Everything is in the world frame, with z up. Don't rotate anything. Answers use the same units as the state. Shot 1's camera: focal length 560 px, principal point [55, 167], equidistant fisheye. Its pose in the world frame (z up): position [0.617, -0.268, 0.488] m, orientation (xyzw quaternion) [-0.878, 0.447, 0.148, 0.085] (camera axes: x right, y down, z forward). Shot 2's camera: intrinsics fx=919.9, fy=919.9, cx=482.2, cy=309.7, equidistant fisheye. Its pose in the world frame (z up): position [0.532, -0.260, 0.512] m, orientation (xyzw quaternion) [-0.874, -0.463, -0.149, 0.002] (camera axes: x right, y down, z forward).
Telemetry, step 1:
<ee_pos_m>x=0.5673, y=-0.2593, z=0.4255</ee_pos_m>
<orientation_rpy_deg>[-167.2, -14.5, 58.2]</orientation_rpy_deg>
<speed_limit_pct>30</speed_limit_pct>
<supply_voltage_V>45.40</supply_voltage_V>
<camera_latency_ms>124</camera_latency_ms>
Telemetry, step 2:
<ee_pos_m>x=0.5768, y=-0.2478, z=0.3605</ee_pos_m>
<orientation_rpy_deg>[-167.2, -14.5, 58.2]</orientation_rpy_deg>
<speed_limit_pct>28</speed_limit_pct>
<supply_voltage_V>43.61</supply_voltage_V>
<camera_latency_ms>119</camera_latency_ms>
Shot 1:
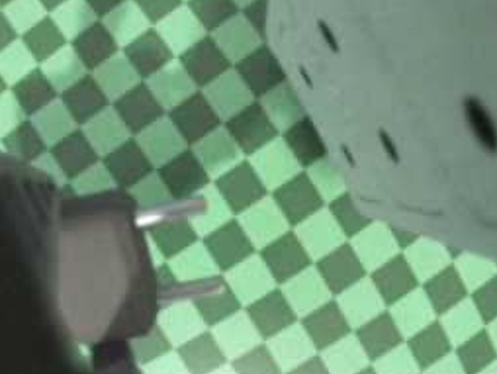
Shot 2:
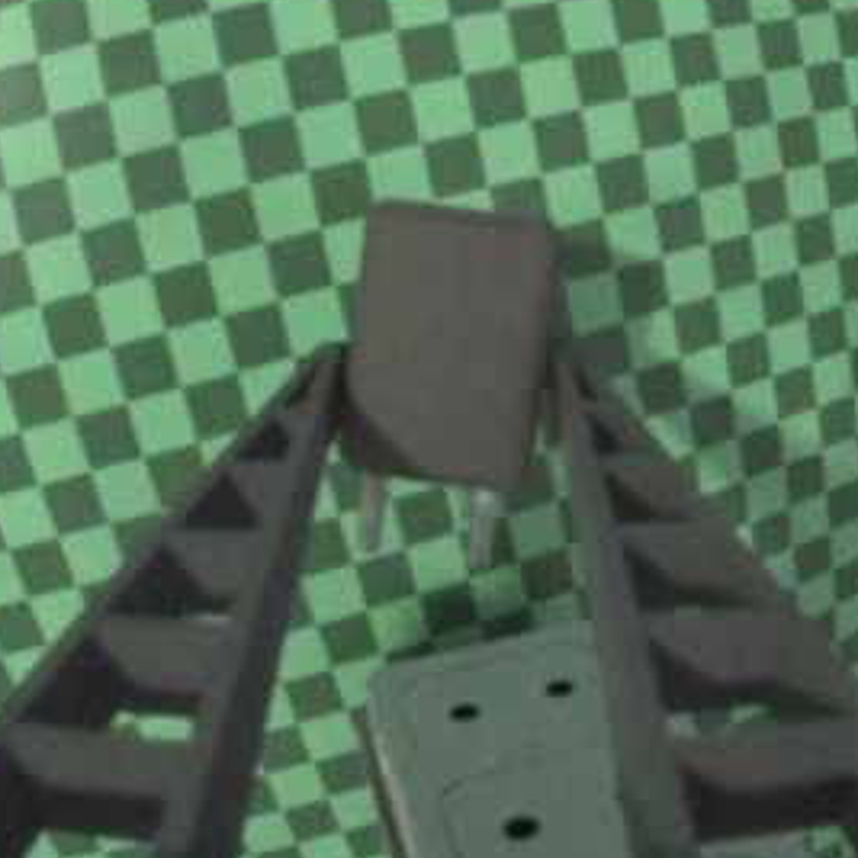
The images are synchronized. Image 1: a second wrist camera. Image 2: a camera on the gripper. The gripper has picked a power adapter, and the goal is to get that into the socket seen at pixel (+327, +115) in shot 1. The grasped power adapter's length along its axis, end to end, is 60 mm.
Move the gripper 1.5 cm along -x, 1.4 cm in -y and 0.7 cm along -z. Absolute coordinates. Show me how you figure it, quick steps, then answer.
Now at x=0.5768, y=-0.2478, z=0.3605
Move by x=-0.0150, y=-0.0140, z=-0.0070
x: 0.5768 - 0.0150 = 0.5618
y: -0.2478 - 0.0140 = -0.2618
z: 0.3605 - 0.0070 = 0.3535
So: x=0.5618, y=-0.2618, z=0.3535

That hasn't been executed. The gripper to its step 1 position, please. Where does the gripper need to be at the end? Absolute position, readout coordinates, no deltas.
x=0.5673, y=-0.2593, z=0.4255

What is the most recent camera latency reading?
119 ms
